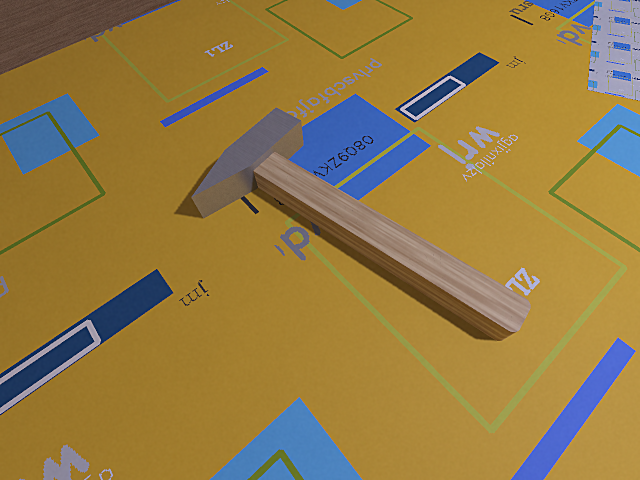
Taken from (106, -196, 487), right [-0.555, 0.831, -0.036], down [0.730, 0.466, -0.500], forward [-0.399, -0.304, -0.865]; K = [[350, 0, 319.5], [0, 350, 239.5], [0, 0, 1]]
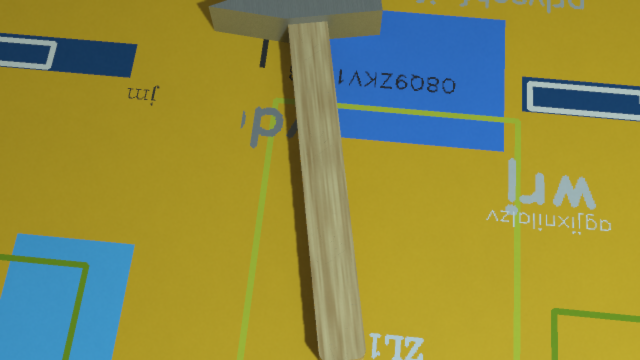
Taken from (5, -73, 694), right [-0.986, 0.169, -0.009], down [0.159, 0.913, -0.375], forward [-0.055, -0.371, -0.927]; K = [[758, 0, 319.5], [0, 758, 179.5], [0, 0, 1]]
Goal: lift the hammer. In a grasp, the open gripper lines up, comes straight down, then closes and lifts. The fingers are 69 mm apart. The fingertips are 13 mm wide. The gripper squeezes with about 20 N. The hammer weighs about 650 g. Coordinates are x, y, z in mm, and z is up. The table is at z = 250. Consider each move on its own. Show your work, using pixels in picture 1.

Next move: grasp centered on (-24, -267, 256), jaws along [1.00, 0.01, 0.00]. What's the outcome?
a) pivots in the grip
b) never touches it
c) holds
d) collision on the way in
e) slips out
Open fingertips: (323, 257) and (369, 194)
Their height above the table: 6 mm
Way in: clear.
The fingers overlap it by 16 mm from their tips.
Width at the pads: 26 mm
Once gripped, the pads press on it about 5° from head-on.
Weight: about 650 g
Center of mass: (268, 164), 86 mm horizontally from the middle of where it's gripped
That's more twist than the pads can resist.
Answer: a

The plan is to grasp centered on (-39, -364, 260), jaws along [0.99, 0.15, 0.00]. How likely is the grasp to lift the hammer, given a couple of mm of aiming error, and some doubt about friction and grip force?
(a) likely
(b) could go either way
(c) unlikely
Open fingertips: (241, 188) and (280, 133)
Their height above the table: 10 mm
Way in: a finger hits the hammer at (228, 171).
Answer: c
